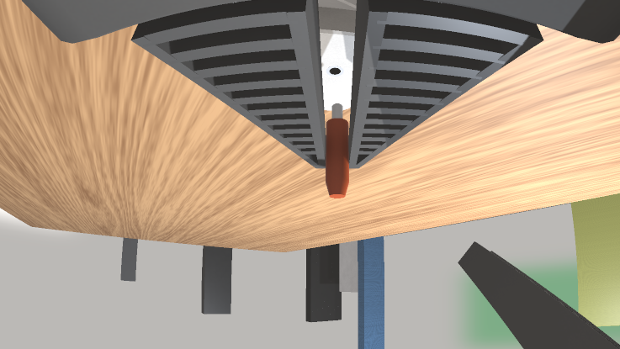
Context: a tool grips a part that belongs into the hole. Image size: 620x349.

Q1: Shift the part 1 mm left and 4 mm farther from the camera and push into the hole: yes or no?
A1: No. That move goes the wrong way. Move the part 1 mm left and 4 mm closer to the camera. Then slide it straight in.
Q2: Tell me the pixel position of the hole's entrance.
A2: x=334, y=71
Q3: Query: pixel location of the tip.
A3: x=337, y=105
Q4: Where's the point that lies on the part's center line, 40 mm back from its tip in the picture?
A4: x=337, y=177
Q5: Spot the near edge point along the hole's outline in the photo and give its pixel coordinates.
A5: x=334, y=67
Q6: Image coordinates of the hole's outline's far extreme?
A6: x=335, y=74
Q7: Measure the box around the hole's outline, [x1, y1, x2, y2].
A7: [329, 67, 340, 74]
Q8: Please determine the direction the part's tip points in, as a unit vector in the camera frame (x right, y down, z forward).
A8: [0.00, -0.99, 0.17]
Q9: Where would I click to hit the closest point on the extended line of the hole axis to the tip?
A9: x=334, y=101
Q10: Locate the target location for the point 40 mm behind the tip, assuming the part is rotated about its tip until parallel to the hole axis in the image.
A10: x=337, y=177
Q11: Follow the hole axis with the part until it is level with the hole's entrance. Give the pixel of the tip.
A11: x=337, y=75
